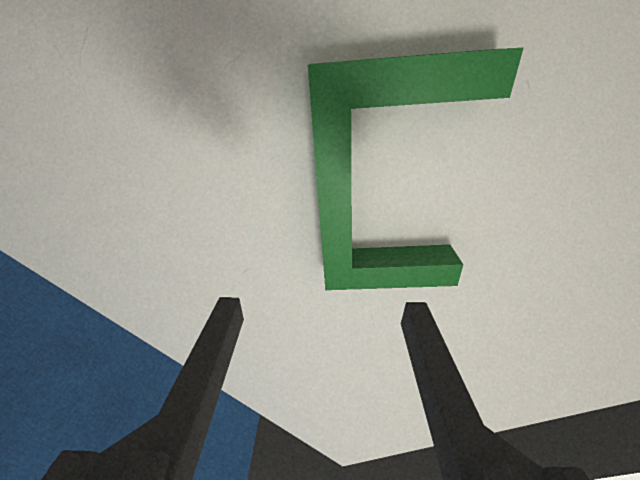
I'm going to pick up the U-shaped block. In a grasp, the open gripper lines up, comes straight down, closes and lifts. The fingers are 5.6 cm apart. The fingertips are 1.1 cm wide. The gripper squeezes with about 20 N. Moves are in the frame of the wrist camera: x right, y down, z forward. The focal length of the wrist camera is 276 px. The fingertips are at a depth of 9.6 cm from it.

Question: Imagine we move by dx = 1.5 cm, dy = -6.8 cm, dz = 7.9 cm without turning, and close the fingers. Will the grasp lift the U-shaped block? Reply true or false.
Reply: true

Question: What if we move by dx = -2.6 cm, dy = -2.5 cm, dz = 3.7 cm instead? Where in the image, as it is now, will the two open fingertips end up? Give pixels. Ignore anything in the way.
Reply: [209, 237] and [325, 240]

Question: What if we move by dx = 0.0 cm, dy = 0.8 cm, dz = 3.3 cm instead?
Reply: [261, 309] and [381, 312]

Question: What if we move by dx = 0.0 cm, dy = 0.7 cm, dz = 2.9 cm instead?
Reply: [260, 308] and [383, 311]

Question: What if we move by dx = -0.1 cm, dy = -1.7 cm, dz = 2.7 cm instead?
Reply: [257, 256] and [382, 259]

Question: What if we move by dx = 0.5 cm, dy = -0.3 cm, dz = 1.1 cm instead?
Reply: [262, 294] and [406, 298]

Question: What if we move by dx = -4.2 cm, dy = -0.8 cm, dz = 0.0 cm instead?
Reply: [122, 286] and [282, 290]
